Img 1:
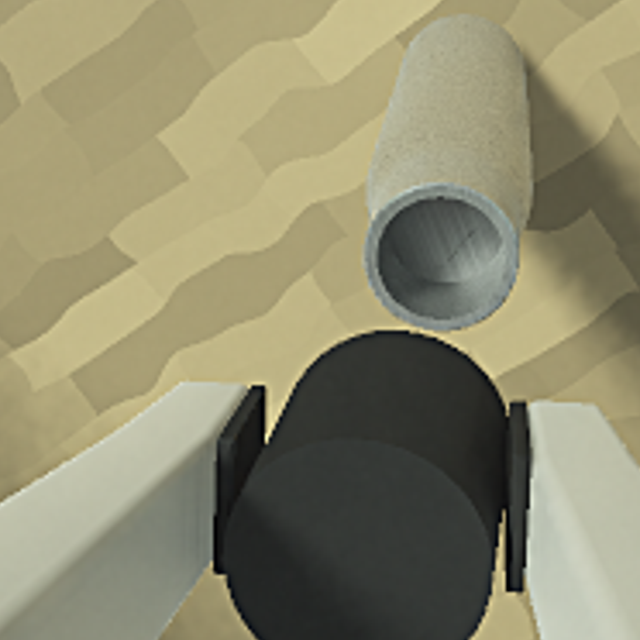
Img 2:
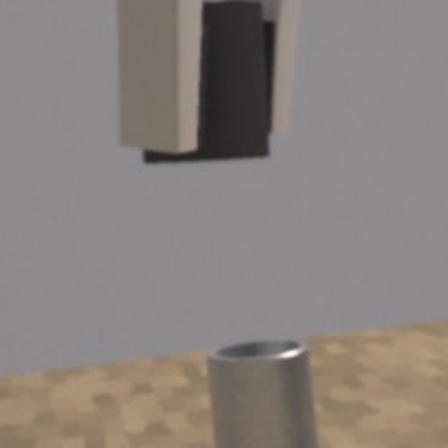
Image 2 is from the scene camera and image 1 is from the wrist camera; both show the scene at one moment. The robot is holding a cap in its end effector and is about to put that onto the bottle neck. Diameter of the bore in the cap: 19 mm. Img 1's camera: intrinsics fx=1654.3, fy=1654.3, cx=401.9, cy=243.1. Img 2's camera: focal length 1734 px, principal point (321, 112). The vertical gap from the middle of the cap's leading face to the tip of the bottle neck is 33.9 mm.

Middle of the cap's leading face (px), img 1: (397, 437)
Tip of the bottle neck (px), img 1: (440, 258)
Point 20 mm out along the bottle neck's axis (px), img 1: (433, 315)
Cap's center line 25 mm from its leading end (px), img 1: (361, 550)
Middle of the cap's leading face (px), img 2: (206, 160)
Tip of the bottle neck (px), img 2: (257, 349)
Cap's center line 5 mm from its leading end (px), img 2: (205, 132)
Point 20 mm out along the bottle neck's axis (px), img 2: (246, 237)
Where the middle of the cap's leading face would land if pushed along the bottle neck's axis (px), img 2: (225, 346)
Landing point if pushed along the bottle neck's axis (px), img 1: (415, 323)
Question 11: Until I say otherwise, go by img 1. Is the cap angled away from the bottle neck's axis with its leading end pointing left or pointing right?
Right
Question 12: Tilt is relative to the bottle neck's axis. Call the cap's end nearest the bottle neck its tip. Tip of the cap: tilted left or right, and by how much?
Right by 3.5°
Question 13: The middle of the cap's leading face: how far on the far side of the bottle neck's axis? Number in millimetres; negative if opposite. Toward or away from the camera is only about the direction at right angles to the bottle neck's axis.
8.4
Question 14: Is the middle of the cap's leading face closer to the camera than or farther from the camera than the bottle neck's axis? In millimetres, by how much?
Farther, 8.4 mm
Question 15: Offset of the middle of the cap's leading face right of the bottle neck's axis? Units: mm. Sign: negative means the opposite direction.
-1.9
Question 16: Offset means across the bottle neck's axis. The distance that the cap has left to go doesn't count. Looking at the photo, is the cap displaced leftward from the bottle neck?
Yes
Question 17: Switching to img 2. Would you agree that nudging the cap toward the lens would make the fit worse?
No
